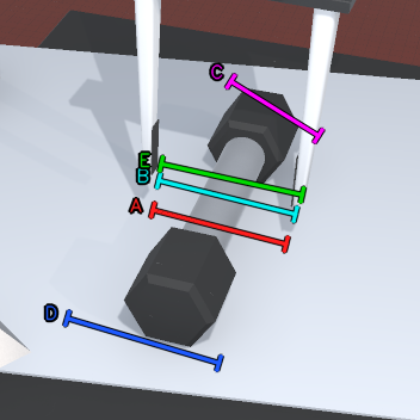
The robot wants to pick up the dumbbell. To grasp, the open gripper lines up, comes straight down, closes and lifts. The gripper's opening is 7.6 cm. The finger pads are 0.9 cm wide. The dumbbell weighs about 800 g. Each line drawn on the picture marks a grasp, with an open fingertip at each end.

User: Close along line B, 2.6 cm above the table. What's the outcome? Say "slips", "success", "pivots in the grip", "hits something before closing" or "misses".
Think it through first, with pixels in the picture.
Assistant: Open fingertips: (158, 180) and (295, 214)
Way in: clear.
The fingers overlap it by 0.6 cm from their tips.
They meet a corner or a slope.
That's too steep for friction to hold.
Answer: slips
